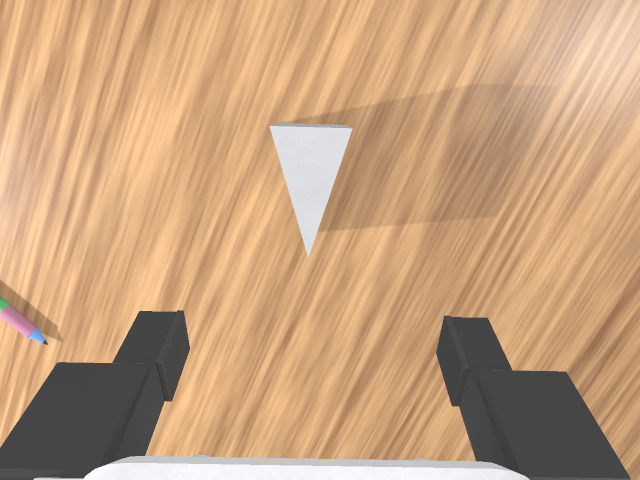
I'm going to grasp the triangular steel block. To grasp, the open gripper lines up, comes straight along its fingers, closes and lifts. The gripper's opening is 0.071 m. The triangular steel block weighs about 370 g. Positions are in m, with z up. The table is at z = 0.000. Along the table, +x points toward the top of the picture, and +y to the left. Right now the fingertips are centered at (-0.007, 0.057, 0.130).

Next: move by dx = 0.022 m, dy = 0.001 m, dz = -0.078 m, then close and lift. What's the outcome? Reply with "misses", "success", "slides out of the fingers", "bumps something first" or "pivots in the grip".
misses

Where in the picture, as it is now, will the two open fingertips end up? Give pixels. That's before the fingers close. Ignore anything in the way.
(229, 199) and (393, 202)

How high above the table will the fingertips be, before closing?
0.052 m

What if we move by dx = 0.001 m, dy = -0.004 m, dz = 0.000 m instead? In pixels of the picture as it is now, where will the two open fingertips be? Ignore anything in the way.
(201, 326) and (454, 331)
